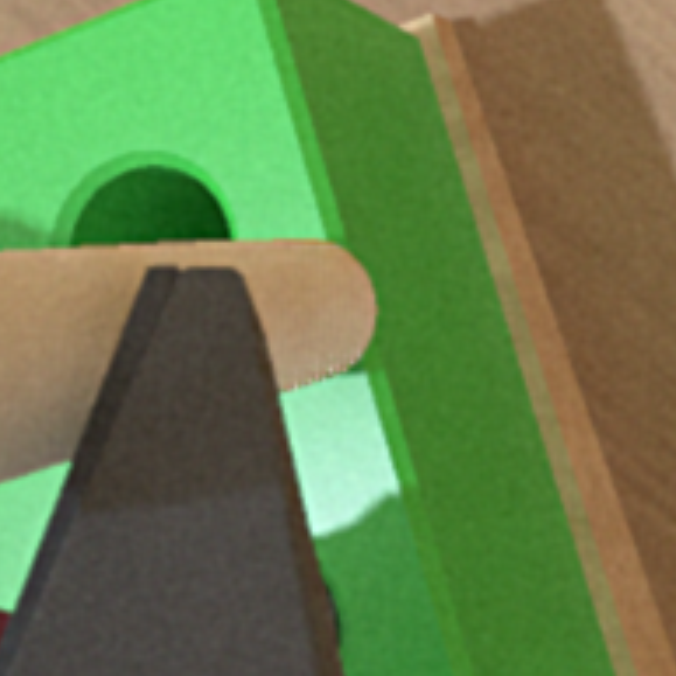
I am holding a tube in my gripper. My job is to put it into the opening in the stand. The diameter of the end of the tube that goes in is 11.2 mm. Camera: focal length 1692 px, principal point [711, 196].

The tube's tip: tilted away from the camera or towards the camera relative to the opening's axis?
Away
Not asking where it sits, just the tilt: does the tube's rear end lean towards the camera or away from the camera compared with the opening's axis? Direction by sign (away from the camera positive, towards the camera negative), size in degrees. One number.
-7.5
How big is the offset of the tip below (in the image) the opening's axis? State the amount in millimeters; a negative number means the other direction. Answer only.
+2.7
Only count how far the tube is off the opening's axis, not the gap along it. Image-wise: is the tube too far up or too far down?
Too far down
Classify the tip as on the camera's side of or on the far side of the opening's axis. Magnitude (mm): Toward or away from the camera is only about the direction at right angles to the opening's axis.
16.7 mm to the camera's side
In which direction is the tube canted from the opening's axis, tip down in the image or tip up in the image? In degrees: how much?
5.0° up
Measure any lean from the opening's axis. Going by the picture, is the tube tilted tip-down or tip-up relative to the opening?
tip-up
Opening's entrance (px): [142, 253]
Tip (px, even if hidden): [308, 309]
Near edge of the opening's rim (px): [225, 263]
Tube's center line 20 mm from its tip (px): [212, 326]
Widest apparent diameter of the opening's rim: 182 px
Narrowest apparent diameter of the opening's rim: 163 px
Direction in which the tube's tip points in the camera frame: [0.08, 0.01, 1.00]
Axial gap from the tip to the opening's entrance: 3.3 mm
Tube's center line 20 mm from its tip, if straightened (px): [178, 295]
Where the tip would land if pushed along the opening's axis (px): [326, 311]
